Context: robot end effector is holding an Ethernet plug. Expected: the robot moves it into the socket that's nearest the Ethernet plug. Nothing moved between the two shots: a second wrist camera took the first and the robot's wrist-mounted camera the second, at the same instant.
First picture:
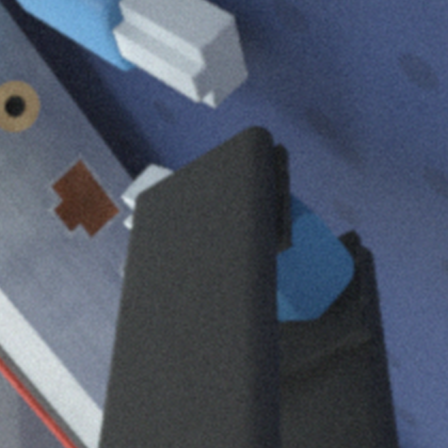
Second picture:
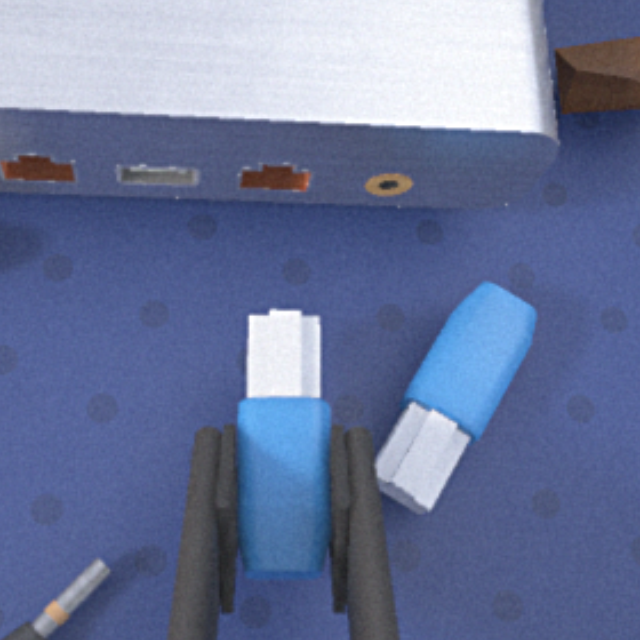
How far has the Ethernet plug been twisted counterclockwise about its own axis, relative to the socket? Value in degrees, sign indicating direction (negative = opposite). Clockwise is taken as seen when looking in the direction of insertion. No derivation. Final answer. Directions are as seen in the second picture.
4
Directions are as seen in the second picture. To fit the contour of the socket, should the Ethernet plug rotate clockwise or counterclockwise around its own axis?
Clockwise
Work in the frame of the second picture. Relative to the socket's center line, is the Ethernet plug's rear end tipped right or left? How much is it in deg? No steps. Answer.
1° left
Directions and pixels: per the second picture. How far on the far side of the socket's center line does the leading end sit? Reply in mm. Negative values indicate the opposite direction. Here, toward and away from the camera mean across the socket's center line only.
0.9
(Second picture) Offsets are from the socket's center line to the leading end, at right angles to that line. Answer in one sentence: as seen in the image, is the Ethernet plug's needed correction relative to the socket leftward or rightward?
Its needed correction is leftward.
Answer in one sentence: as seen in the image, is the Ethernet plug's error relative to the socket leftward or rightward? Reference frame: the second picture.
Its error is rightward.
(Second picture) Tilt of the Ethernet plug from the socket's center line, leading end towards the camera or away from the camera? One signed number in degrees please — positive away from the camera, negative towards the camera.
4
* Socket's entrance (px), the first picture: (85, 198)
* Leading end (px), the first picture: (158, 206)
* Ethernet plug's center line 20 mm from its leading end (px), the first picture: (222, 232)
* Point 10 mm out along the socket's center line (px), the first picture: (112, 205)
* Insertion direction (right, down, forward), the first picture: [-0.55, 0.00, 0.84]
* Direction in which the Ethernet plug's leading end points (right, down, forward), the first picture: [-0.51, -0.07, 0.86]
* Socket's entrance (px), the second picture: (274, 180)
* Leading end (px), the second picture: (283, 322)
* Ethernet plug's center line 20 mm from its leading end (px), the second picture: (283, 437)
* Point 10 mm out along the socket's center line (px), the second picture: (275, 232)
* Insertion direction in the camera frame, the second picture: [-0.02, -0.95, 0.30]
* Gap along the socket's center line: 26.0 mm
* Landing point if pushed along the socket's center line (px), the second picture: (281, 182)
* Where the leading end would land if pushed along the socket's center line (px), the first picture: (85, 190)
